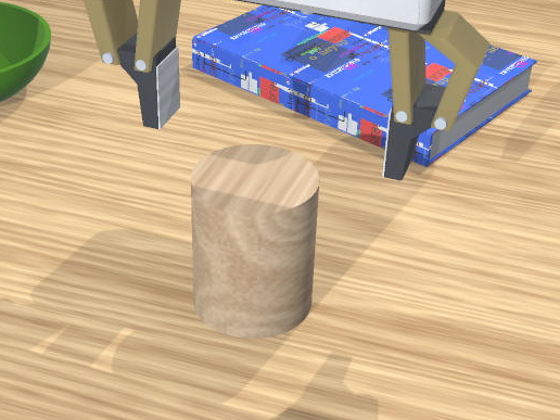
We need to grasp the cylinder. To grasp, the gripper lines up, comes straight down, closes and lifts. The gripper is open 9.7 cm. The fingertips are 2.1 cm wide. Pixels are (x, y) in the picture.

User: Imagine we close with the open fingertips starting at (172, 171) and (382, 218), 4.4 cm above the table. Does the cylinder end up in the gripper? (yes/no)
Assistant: yes
